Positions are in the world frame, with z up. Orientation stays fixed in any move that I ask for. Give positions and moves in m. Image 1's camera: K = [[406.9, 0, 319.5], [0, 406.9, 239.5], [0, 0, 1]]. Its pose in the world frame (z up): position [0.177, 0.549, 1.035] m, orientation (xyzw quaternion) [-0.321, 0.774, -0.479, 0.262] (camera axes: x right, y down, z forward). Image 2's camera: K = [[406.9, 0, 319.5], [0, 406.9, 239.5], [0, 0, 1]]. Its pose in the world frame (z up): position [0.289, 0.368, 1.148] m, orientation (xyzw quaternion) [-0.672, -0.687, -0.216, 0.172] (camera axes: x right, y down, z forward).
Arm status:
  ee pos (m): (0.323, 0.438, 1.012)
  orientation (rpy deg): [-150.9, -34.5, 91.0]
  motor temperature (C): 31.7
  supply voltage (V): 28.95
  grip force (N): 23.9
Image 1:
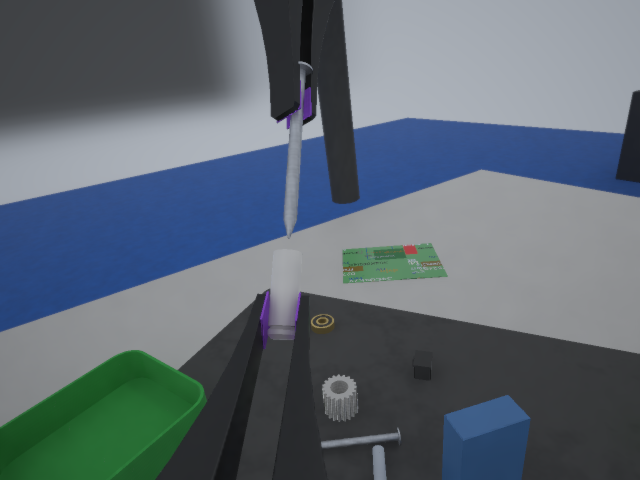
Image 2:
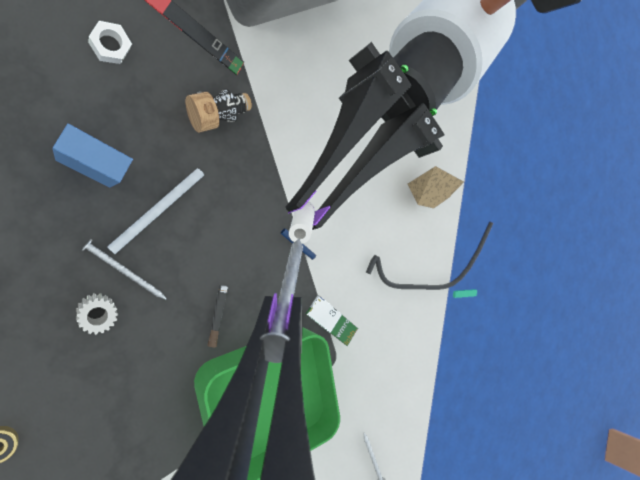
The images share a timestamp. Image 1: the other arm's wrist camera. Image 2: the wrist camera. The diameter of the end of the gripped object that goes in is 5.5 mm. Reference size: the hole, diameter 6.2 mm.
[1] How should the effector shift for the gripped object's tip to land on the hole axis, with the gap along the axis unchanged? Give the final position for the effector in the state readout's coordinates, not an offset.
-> (0.323, 0.438, 1.012)
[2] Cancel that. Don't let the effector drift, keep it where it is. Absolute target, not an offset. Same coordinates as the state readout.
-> (0.323, 0.438, 1.012)
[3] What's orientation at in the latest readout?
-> [-150.9, -34.5, 91.0]
